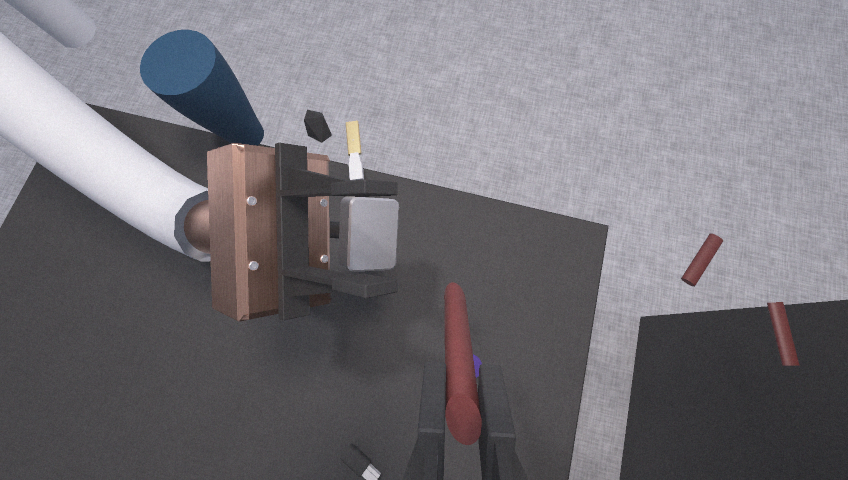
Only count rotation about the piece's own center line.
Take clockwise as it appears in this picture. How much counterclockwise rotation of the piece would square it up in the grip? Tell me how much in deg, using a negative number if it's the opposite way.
-12.0

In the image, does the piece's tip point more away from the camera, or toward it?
Away
